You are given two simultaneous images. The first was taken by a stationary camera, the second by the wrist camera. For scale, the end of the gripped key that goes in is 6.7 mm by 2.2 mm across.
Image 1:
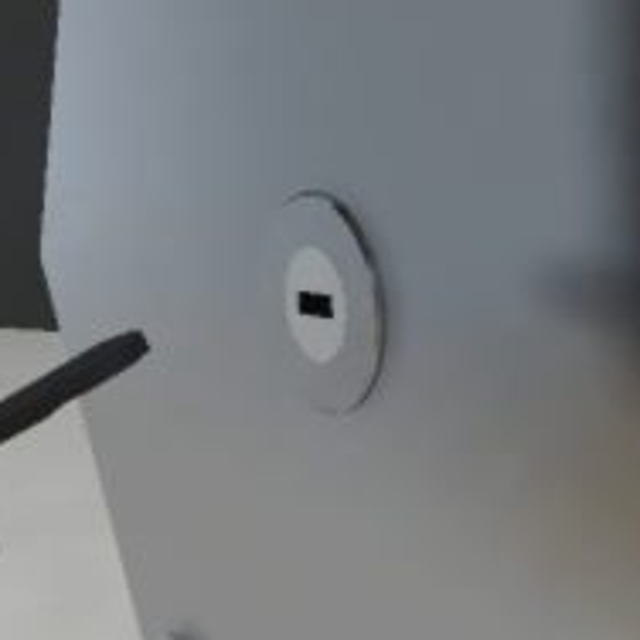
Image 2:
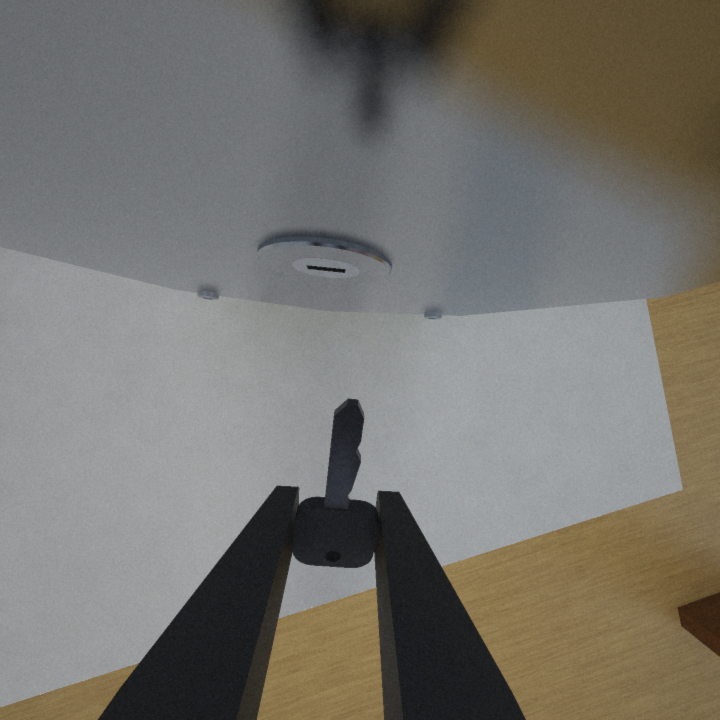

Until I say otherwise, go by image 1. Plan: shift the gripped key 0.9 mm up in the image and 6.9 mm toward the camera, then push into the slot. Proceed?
No. That move goes the wrong way. Tilt the gripped key's tail end 21° up in the image and 5° toward the camera, pivoting on its leading end. Roll it 3° clockwise, as seen from its tail end. Shift the gripped key 0.9 mm up in the image and 6.9 mm away from the camera. Then slide it straight in.
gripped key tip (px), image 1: (142, 339)
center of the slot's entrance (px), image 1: (315, 304)
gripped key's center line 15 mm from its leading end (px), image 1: (18, 413)
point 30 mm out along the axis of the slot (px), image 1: (66, 341)
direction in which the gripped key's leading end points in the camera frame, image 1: [0.77, -0.50, 0.39]
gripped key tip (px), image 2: (353, 401)
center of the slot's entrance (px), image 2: (326, 268)
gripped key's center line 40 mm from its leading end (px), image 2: (334, 542)
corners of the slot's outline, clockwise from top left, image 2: (306, 264), (345, 268), (345, 272), (307, 268)
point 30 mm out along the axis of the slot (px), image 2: (314, 426)
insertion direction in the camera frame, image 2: [0.08, -1.00, -0.01]
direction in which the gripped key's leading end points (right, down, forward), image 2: [0.13, -0.92, -0.37]
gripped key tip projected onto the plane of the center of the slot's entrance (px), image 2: (362, 272)
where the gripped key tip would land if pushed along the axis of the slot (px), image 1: (349, 308)
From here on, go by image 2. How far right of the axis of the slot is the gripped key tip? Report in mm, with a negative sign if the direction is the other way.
6.9
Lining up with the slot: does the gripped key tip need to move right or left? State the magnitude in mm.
left, 6.9 mm
